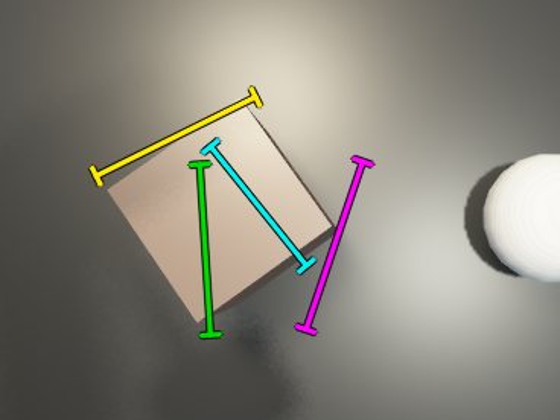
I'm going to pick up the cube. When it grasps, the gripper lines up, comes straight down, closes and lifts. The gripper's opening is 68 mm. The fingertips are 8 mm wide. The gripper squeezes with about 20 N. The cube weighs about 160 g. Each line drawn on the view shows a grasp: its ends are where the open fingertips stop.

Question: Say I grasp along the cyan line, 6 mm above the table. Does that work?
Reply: Yes.
